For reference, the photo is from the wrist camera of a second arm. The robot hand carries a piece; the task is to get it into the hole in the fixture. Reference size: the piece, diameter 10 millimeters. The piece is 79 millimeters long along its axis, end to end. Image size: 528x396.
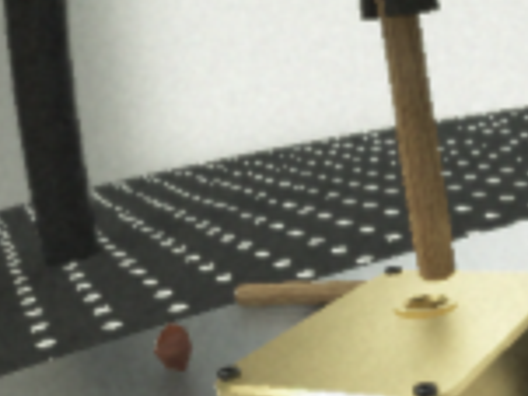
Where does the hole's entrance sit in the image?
(424, 302)
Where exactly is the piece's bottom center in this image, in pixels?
(438, 277)
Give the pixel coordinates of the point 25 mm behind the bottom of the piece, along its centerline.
(424, 184)
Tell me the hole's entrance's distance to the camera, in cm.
23.7 cm
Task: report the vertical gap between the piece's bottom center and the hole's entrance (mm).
6
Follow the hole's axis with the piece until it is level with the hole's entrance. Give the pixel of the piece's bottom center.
(440, 297)
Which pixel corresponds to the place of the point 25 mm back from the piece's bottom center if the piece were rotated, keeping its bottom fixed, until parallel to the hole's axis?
(427, 183)
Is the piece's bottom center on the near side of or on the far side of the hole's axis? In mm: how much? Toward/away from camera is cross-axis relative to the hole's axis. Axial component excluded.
Hard to tell from this view: somewhere between 4 mm to the near side and 10 mm to the far side. A closer look or another angle would help.
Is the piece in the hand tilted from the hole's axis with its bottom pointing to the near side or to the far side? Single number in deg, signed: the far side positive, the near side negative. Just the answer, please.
1
